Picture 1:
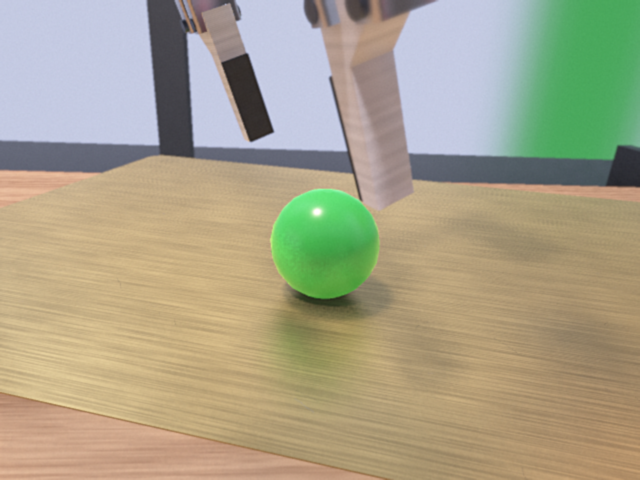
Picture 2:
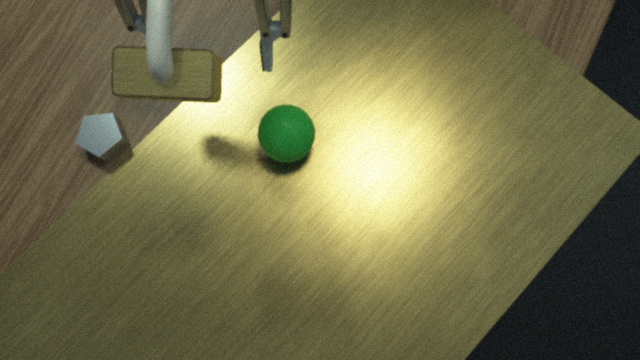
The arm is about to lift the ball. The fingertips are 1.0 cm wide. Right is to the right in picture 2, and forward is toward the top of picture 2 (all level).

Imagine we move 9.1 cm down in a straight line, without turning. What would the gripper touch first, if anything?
The table
